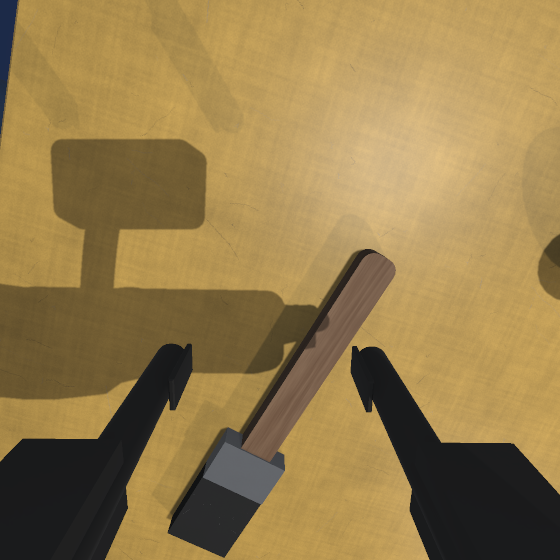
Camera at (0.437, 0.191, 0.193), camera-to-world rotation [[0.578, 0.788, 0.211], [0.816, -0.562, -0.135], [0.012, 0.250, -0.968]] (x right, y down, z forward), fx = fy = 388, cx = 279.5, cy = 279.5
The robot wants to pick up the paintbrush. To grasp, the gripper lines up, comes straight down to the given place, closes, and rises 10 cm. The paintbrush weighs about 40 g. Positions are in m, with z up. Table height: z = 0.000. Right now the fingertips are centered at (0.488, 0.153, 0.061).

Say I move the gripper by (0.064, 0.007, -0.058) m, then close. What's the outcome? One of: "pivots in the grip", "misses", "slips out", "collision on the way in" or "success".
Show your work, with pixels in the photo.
Open fingertips: (297, 391) and (404, 392)
Their height above the table: 0.003 m
Way in: a finger hits the paintbrush at (274, 400).
Answer: collision on the way in

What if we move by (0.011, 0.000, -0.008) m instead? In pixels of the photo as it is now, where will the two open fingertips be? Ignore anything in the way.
(213, 368) and (362, 370)

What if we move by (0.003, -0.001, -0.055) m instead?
(217, 314) and (332, 316)
